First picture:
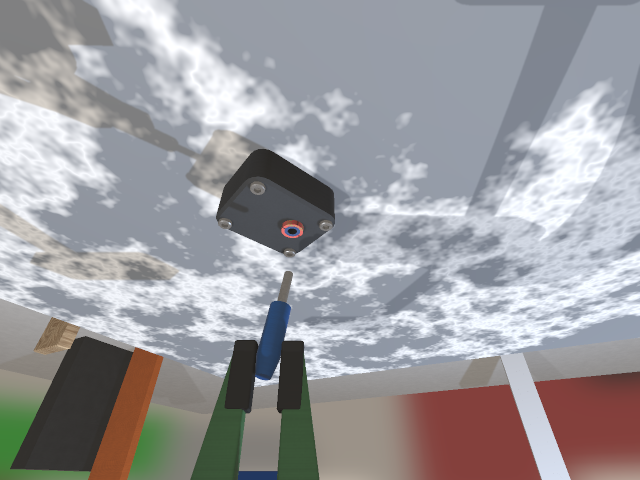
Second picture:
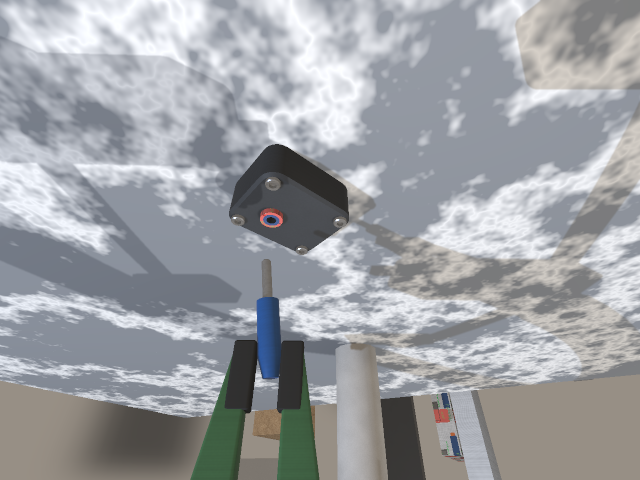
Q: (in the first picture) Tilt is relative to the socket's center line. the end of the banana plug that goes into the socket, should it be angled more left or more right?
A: left

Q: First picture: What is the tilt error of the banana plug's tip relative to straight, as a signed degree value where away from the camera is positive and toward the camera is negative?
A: +6°

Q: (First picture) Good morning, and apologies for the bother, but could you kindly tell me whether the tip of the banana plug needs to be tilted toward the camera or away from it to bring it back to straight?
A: Toward

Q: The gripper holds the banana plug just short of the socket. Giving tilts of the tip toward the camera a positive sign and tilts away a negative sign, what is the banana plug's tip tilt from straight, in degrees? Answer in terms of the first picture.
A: -6°
